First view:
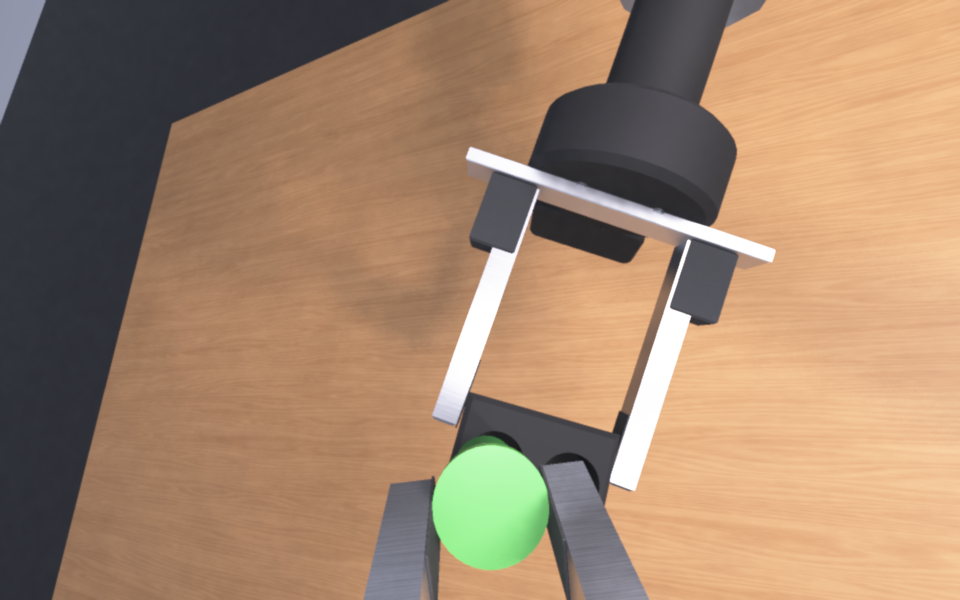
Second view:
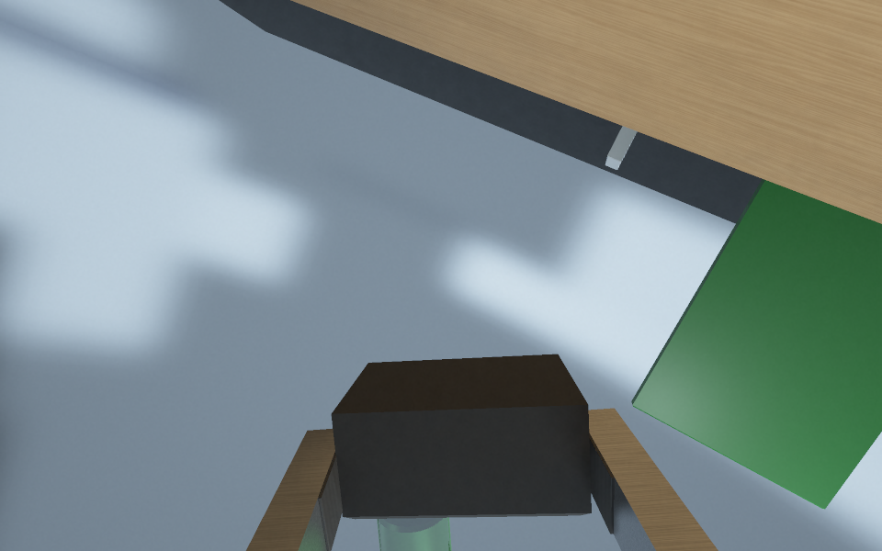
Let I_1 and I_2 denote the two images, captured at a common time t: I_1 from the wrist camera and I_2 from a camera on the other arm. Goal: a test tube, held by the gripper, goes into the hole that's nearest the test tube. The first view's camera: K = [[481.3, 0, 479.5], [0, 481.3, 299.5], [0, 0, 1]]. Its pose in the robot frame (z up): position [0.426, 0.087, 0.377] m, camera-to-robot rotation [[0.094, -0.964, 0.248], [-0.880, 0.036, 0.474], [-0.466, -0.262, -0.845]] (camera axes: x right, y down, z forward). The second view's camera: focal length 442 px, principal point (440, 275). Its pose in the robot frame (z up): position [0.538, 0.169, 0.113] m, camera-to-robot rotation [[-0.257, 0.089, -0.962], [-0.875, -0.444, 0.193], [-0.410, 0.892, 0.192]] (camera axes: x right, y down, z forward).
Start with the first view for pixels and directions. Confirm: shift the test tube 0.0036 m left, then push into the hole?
Not yet. That move goes the wrong way. Move the test tube 0.0036 m right. Then slide it straight in.
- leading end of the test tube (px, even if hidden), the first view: (485, 467)
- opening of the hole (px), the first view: (494, 462)
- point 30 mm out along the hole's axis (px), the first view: (497, 474)
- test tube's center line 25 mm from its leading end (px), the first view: (486, 478)
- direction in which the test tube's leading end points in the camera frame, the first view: [-0.01, 0.20, 0.98]
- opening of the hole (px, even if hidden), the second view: (419, 471)
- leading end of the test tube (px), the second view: (412, 504)
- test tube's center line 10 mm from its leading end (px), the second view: (414, 533)
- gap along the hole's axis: 0.0119 m
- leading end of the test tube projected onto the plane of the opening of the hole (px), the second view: (409, 469)
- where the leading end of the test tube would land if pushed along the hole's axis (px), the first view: (484, 463)
